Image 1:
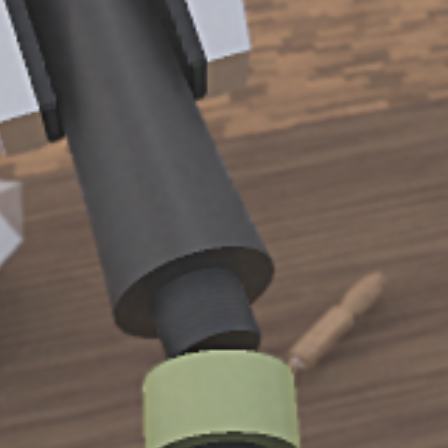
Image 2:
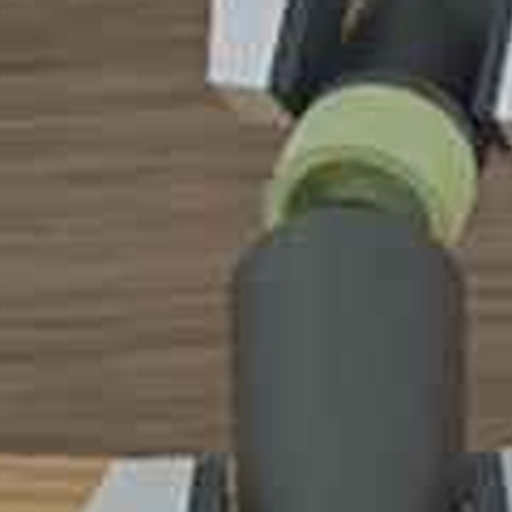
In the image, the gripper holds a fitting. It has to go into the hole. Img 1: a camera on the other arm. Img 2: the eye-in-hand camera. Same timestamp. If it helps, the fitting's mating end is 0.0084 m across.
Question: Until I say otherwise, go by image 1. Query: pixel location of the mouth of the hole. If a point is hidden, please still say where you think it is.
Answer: (218, 382)
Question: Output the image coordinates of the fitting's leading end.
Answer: (217, 354)
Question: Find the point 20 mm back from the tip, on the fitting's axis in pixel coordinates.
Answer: (148, 167)
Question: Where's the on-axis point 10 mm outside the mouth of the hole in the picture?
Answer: (212, 279)
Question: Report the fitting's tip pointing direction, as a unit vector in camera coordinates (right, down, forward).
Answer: [0.33, 0.84, -0.43]
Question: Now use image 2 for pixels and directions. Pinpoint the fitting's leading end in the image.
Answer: (346, 250)
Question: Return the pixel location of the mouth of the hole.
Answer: (357, 226)
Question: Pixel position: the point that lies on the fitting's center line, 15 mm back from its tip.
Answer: (348, 398)
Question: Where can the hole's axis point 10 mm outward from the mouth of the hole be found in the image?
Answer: (315, 319)
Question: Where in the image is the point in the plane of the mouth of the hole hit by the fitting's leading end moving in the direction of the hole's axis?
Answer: (357, 227)
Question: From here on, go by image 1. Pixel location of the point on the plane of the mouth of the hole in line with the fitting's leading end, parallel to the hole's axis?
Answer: (218, 383)
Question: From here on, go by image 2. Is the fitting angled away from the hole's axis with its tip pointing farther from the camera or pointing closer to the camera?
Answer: farther
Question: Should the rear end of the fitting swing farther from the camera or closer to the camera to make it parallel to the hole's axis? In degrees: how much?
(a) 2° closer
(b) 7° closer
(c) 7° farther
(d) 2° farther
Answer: c
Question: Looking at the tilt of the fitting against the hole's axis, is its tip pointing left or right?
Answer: left
